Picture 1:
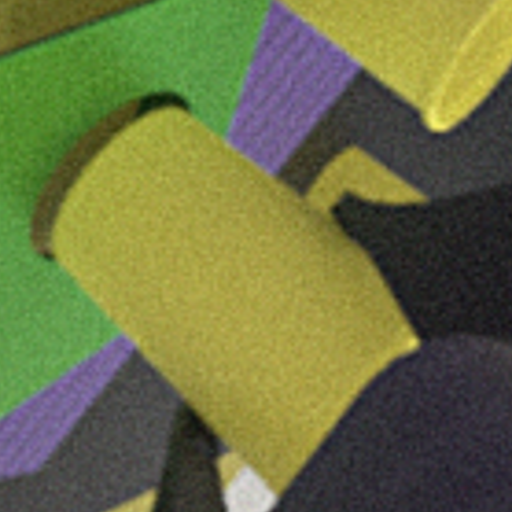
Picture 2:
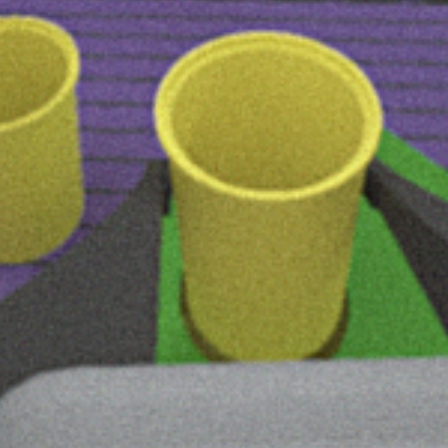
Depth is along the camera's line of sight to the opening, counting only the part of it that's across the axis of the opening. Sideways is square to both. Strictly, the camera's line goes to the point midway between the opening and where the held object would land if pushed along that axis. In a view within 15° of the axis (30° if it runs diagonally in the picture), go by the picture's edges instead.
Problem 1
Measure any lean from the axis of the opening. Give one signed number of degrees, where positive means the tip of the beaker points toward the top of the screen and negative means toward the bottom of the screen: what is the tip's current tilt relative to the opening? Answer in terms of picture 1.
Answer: -2
